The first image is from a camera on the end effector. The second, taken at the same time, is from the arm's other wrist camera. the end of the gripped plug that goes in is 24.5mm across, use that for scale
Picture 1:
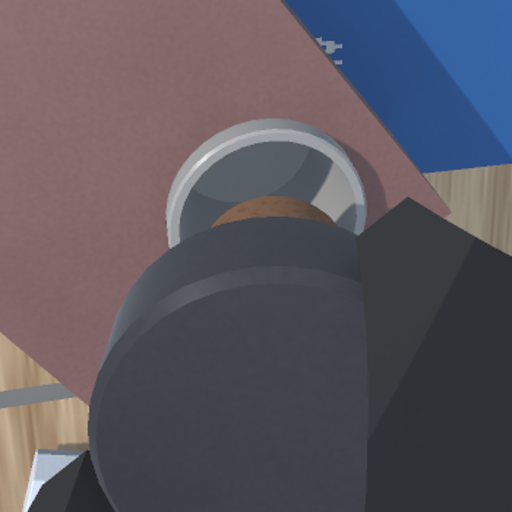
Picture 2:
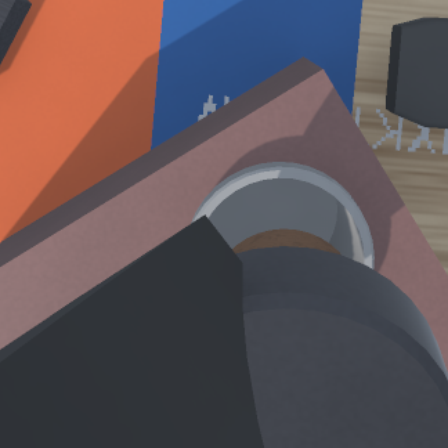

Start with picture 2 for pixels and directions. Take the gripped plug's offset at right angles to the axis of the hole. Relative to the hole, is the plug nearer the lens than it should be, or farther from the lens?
Farther
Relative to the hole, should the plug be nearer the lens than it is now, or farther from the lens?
Nearer
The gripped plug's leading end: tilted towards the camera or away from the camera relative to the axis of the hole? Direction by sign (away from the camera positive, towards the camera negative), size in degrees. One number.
-9
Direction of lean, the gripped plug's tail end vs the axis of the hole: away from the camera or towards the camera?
away
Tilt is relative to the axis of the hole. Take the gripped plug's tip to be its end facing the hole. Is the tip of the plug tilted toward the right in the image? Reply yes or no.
yes
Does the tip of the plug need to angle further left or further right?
Further left
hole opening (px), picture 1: [269, 223]
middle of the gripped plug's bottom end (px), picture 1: [274, 265]
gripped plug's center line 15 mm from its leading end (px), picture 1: [275, 346]
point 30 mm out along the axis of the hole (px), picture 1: [324, 390]
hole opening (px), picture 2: [280, 262]
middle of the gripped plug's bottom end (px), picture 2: [284, 295]
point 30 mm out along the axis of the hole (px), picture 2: [299, 364]
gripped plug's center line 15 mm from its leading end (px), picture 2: [285, 370]
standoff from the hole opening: 9.3 mm
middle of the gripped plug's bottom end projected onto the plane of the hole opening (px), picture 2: [279, 269]
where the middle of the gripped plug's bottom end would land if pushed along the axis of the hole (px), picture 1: [262, 224]
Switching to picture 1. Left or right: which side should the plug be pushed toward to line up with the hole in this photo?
right
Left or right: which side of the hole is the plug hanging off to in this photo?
left
